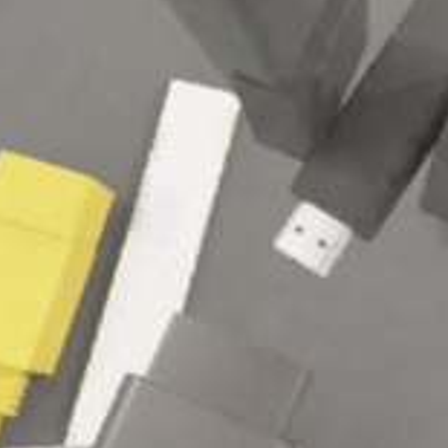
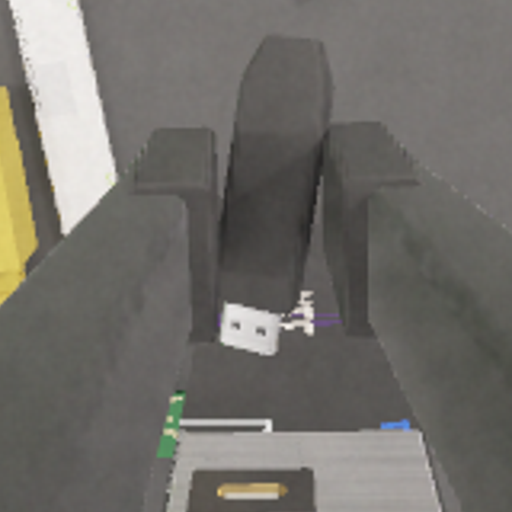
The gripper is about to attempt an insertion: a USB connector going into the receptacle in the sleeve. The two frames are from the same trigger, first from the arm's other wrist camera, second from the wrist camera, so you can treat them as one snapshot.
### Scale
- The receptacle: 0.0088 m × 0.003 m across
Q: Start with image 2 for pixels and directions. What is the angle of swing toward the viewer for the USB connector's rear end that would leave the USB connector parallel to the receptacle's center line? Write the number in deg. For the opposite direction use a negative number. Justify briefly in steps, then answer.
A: If it were straight, the USB connector would be seen about 65° from end-on
It's seen about 66° from end-on
Its rear end leans 66 - 65 = 1° away from the viewer, so its tip points toward the viewer
Final answer: 1

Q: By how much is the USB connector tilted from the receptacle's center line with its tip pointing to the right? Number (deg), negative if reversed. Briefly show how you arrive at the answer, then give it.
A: Tip at (247, 346)
30 mm back along its center line: (279, 141)
If it were straight, that would be at (240, 139)
The difference has a component of 38.7 px to the right
At about 7.41 px/mm, that's 38.7 / 7.41 = 5.2 mm
Its rear end leans asin(5.2 / 30) = 10° that way, so its tip points to the left
Final answer: -10

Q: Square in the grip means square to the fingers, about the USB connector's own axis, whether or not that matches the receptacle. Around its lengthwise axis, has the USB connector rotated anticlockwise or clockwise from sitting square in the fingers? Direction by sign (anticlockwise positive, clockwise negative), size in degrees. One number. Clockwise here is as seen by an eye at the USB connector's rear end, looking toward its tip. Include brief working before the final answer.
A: Across its tip, its midline runs from (219, 339) to (275, 353)
Square in the fingers, that would run from (218, 343) to (275, 350)
So it's rolled about 16° clockwise
Final answer: -16

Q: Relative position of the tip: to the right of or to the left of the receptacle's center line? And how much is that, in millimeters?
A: 0.0 mm

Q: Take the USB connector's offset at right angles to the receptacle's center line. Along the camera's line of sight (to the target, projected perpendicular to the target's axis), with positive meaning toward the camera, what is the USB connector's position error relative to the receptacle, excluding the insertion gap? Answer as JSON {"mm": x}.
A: {"mm": -16.8}

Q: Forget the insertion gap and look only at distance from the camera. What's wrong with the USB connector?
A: Too far from the camera.

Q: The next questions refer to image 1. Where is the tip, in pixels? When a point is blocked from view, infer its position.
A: (298, 261)

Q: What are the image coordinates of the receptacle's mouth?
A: (247, 341)

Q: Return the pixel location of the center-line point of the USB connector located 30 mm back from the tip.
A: (425, 70)

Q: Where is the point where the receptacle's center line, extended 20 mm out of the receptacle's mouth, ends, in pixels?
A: (319, 178)

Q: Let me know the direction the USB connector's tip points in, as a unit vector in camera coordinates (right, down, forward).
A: [-0.55, 0.82, -0.15]

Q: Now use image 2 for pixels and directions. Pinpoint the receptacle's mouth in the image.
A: (252, 490)

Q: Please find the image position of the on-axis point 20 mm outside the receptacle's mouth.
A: (247, 344)

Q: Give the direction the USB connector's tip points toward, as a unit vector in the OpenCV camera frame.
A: [-0.15, 0.97, 0.20]

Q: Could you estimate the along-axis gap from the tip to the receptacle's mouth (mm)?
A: 11.9 mm

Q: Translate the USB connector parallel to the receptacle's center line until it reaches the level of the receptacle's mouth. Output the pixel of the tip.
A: (249, 423)

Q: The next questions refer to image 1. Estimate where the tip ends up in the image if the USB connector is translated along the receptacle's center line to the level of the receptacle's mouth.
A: (260, 348)

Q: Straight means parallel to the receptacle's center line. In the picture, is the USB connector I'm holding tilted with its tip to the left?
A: Yes

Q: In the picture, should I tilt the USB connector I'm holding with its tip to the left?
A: No

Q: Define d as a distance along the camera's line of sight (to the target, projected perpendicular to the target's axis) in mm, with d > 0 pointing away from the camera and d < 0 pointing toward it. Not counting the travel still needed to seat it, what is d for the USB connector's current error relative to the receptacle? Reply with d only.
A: 16.7

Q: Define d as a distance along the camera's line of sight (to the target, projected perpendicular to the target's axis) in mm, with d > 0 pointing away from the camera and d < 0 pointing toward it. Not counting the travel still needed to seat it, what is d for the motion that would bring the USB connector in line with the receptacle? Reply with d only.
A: -16.7
